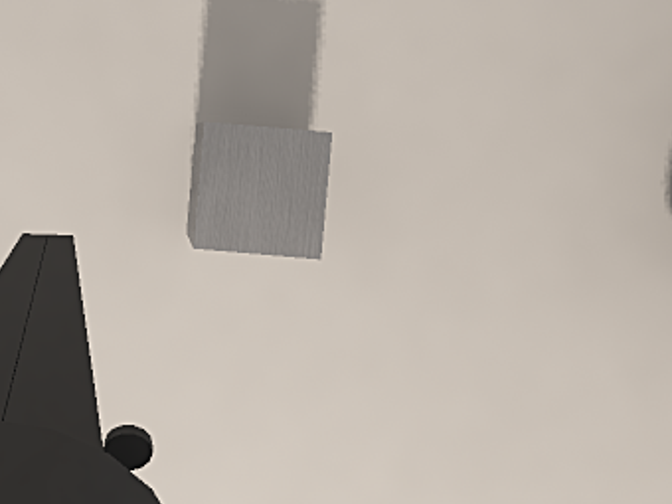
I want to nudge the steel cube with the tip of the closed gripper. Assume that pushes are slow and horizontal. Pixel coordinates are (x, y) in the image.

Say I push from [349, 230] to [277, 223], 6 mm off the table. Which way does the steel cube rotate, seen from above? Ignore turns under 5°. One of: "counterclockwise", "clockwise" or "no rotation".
clockwise

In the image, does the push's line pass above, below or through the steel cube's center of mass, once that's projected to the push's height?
Below it

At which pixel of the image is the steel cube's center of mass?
[253, 186]
